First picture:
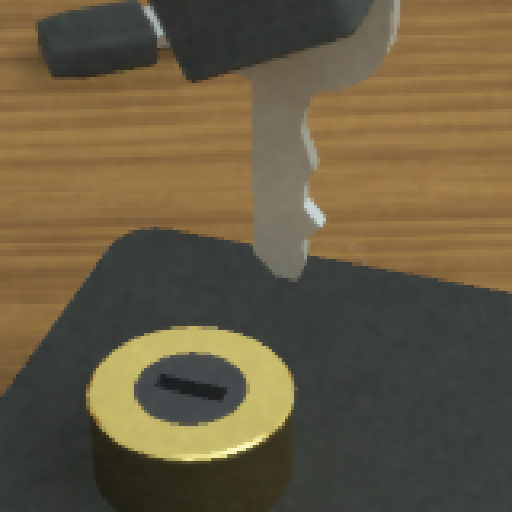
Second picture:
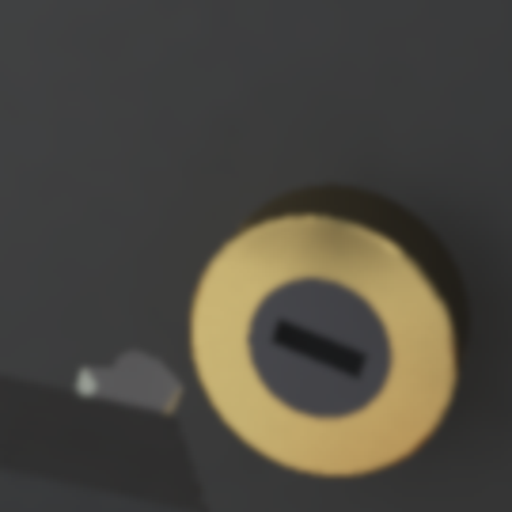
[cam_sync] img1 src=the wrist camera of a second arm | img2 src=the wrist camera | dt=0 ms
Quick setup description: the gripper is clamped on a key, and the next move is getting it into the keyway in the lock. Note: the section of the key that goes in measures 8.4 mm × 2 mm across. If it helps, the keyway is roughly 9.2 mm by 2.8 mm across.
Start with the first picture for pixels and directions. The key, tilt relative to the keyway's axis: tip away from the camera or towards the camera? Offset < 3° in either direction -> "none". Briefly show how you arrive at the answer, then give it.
Tip at (289, 273)
20 mm back along its center line: (292, 120)
If it were straight, that would be at (292, 120)
The difference has a component of 0.0 px towards the camera
At about 4.77 px/mm, that's 0.0 / 4.77 = 0.0 mm
Its back end leans asin(0.0 / 20) = 0° that way
Final answer: none

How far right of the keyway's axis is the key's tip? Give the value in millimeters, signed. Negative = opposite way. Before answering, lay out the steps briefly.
Tip at (289, 273), keyway at (190, 388)
Gap along the axis ≈ 20.6 mm
Pushed straight in, it lands at (287, 410)
Its miss has a component of 96.4 px right
Scale that way ≈ 8.01 px/mm
Offset = 96.4 / 8.01 = 12.0 mm
Final answer: 12.0

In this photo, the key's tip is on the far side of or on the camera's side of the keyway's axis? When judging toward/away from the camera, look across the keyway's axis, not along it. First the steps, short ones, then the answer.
The first picture: tip at (289, 273), keyway at (190, 388)
The second picture: tip at (143, 364), keyway at (318, 348)
Let g be the gap along the axis, d the offset away from the first picture's camera, and s the offset to the right in the first picture
s ≈ 12.0 mm
In the first picture it looks 12.7 mm out along the axis: 0.77 g + 0.63 d - 0.02 s = 12.7
In the second picture it looks 9.5 mm out along the axis: 0.38 g + 0.81 d + 0.45 s = 9.5
Solving: g = 20.6 mm, d = -4.6 mm
Final answer: Camera's side

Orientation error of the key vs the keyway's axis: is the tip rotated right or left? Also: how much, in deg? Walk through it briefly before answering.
Tip at (289, 273)
20 mm back along its center line: (292, 120)
If it were straight, that would be at (292, 120)
The difference has a component of 0.0 px right
At about 9.38 px/mm, that's 0.0 / 9.38 = 0.0 mm
Its back end leans asin(0.0 / 20) = 0° that way
Final answer: 0°
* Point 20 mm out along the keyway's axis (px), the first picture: (186, 256)
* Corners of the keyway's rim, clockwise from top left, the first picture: (160, 374), (228, 388), (221, 402), (152, 387)
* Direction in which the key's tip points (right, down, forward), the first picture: [0.04, 0.75, 0.66]
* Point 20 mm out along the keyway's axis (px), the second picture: (278, 422)
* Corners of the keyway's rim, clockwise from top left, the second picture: (278, 317), (367, 354), (359, 379), (270, 342)
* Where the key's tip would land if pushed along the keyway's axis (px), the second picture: (198, 295)

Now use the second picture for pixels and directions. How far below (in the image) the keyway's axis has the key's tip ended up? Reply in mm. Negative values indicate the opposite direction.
-3.8

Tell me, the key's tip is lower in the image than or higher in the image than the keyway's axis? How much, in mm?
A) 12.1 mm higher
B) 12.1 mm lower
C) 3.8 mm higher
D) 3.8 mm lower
C
